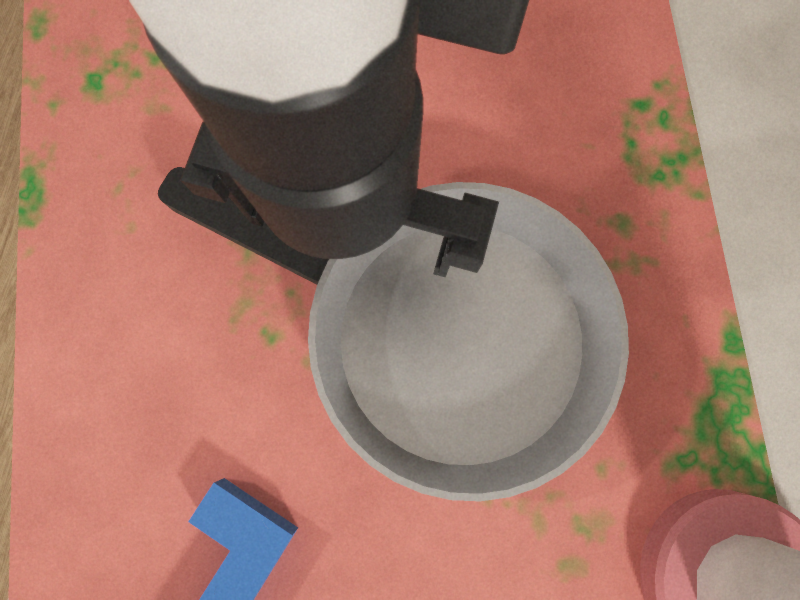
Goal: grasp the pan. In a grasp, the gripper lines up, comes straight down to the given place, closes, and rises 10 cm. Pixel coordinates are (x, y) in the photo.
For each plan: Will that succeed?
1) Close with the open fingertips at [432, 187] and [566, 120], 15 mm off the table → No.
